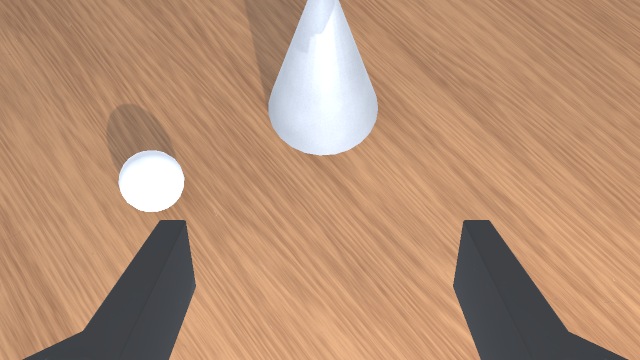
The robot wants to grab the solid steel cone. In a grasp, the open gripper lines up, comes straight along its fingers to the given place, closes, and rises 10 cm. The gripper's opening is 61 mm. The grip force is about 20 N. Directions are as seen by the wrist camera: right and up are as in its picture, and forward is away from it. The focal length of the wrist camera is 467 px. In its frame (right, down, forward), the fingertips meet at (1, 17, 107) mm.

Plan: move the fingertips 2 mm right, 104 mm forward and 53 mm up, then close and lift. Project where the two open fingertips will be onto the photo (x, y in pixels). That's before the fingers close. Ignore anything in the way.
(258, 101) and (393, 101)

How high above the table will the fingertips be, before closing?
49 mm

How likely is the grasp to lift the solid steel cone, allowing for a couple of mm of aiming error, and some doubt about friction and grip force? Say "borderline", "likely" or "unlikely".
unlikely
